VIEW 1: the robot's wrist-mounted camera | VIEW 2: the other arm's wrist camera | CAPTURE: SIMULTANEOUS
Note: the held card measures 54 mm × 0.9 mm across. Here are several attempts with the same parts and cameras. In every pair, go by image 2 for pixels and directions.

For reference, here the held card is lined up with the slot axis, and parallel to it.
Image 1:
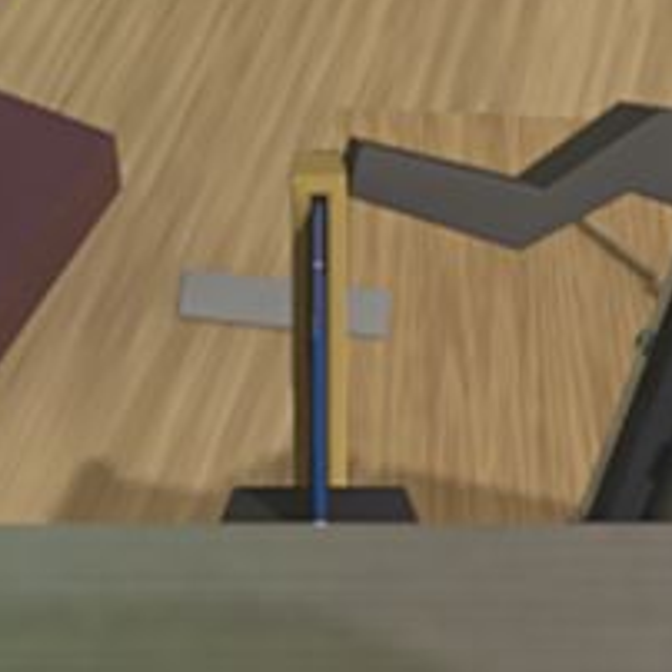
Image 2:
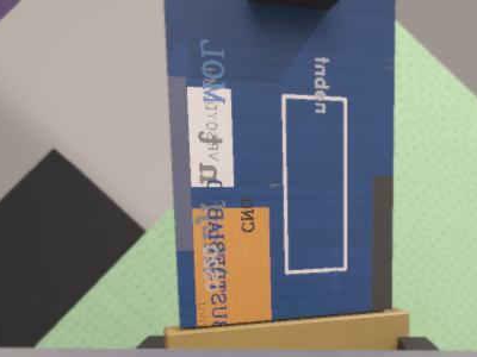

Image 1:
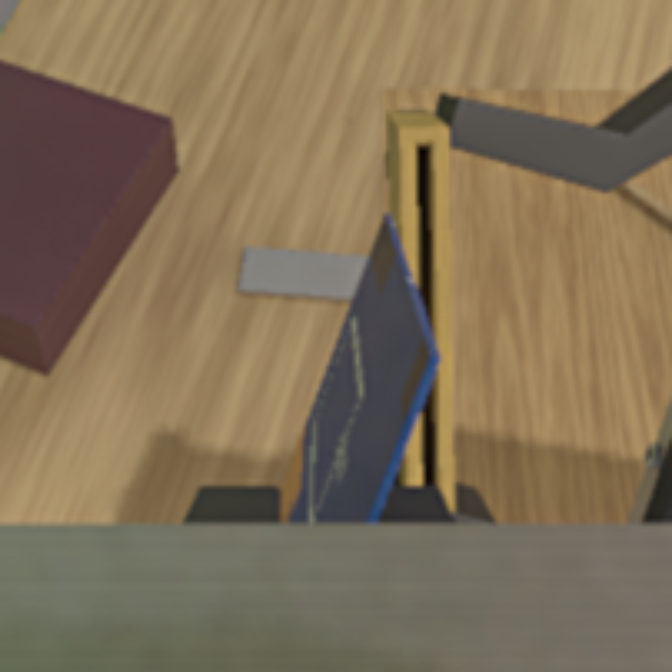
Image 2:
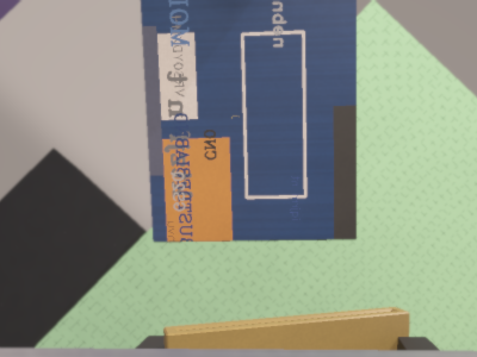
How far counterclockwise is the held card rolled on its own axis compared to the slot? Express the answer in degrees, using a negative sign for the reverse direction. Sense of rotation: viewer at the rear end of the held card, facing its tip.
-22
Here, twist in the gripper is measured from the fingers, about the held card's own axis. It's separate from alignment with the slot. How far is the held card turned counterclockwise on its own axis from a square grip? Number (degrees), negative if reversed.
-20
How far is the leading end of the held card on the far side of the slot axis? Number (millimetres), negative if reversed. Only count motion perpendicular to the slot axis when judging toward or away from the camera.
+14.3
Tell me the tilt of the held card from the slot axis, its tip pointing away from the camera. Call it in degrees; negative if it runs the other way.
0
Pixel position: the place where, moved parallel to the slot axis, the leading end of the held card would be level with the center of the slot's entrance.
[255, 308]

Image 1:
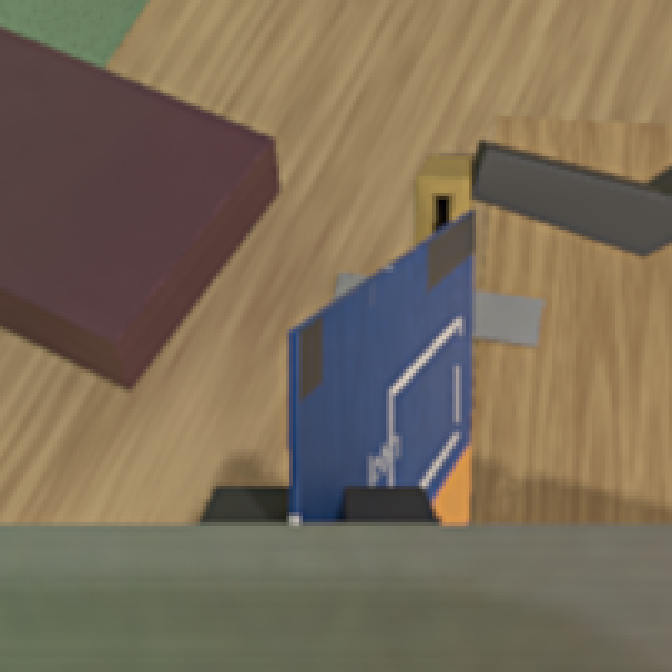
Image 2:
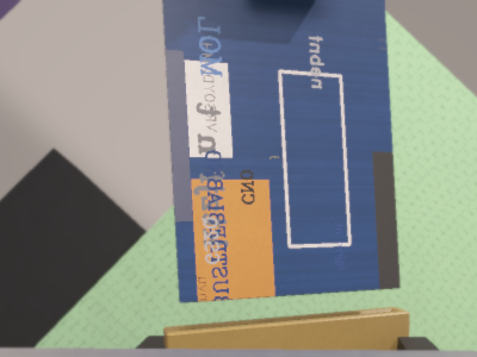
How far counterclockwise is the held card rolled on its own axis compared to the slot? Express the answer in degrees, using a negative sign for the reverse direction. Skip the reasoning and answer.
0
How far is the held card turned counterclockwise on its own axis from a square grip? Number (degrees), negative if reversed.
0
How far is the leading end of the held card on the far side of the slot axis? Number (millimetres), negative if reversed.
-4.5
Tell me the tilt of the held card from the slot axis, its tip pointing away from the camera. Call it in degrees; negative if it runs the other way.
-8
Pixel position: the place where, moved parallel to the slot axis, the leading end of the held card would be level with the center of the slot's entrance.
[297, 323]

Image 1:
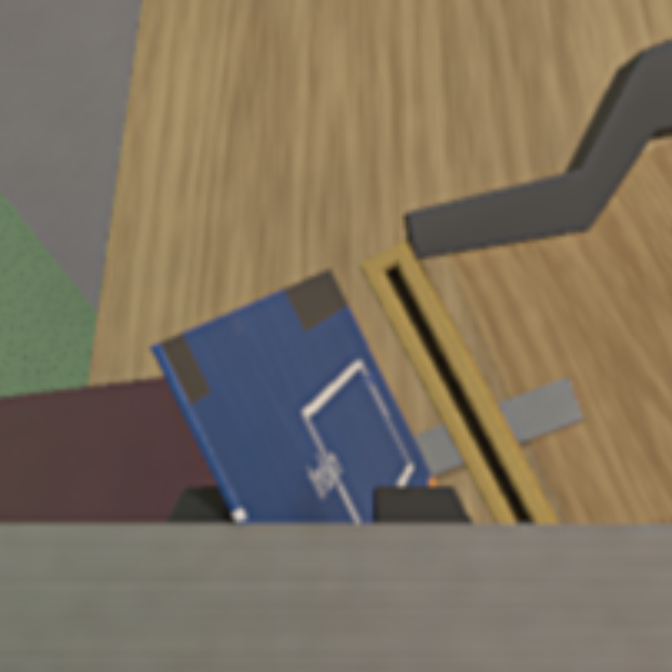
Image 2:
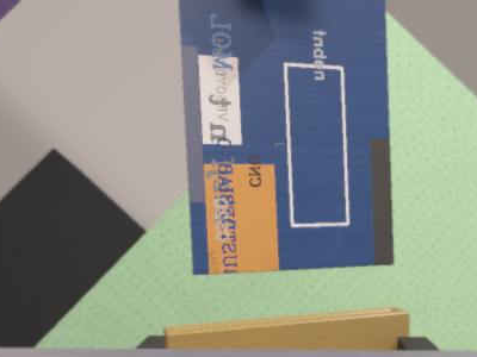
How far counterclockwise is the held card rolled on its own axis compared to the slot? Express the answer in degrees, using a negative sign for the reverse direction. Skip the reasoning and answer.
-2
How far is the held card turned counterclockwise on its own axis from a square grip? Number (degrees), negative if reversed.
+27
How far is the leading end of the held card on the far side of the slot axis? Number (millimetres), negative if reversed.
+9.1
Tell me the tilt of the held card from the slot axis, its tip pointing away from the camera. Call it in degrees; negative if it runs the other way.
-5
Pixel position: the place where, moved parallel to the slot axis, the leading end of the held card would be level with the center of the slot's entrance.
[299, 311]

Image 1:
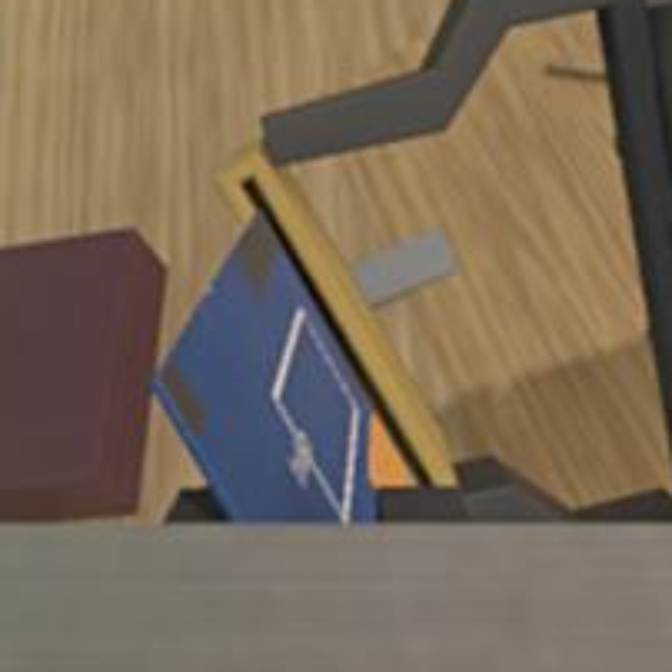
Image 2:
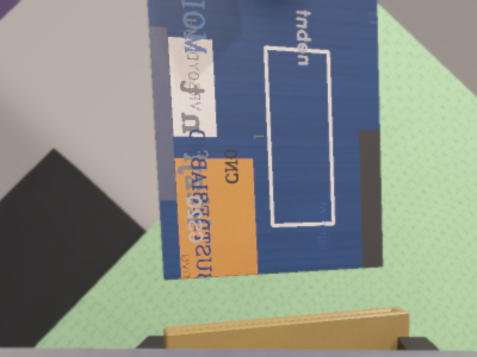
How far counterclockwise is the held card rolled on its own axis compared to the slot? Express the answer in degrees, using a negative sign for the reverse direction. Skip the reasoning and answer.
-2
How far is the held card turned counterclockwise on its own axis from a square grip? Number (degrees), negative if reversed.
+28
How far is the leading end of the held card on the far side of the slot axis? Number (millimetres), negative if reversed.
-0.8
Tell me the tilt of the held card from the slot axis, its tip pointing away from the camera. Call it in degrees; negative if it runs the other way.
-3
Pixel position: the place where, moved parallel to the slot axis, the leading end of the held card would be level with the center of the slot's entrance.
[280, 319]
